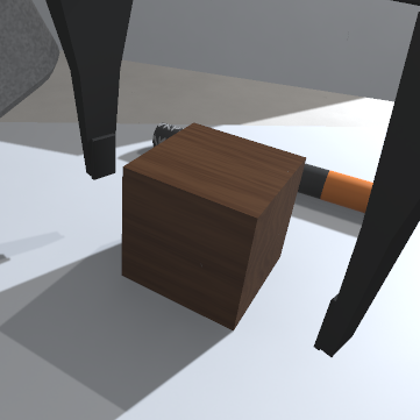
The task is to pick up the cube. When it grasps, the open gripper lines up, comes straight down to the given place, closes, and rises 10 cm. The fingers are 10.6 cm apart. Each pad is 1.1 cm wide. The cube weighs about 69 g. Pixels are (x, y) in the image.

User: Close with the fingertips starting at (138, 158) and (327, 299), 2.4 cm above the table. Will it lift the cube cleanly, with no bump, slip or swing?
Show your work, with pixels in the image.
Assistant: Way in: clear.
The fingers overlap it by 2.4 cm from their tips.
Width at the pads: 5.5 cm
Once gripped, the pads press on it about 20° from head-on.
Weight: about 69 g
Center of mass: (211, 217), 0.2 cm horizontally from the middle of where it's gripped
The pads can hold that.
Answer: Yes
